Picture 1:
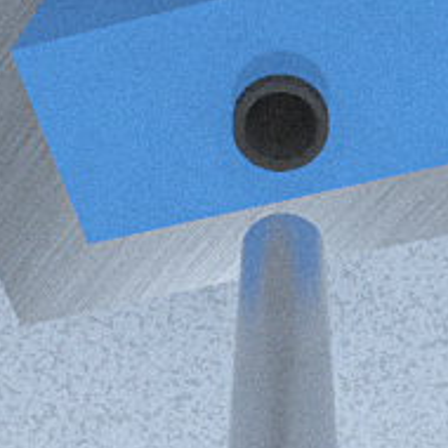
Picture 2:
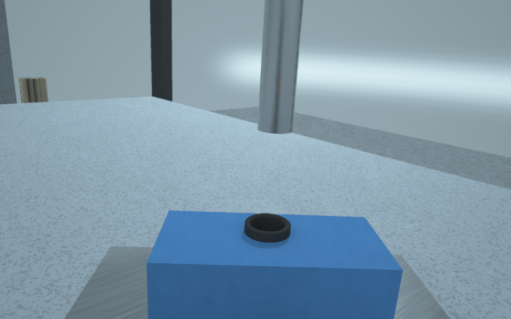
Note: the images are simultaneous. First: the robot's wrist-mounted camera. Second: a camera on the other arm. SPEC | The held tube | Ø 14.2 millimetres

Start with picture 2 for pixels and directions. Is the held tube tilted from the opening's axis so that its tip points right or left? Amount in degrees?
0 deg
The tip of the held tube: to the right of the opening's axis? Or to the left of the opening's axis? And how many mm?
Right, 0.3 mm
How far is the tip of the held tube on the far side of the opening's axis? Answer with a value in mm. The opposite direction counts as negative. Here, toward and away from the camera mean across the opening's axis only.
5.6
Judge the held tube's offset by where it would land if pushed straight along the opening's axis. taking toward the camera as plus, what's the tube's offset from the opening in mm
-5.6 mm
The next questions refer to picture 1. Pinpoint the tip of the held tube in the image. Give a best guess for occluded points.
[282, 250]
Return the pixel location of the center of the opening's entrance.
[280, 128]
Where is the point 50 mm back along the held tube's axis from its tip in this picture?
[282, 443]
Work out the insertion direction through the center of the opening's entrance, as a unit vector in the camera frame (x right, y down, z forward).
[0.00, -0.54, 0.84]
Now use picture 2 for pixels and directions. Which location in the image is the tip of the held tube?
[275, 129]
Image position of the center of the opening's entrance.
[267, 222]
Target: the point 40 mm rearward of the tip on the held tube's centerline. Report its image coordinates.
[282, 24]
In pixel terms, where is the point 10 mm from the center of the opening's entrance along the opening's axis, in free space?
[269, 200]
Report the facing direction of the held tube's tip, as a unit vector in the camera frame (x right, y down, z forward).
[-0.05, 0.96, 0.28]
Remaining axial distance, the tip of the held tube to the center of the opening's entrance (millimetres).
38.1 mm
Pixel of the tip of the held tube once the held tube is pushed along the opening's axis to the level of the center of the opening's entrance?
[268, 216]
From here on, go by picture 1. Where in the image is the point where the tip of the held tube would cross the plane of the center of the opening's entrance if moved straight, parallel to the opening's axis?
[282, 154]
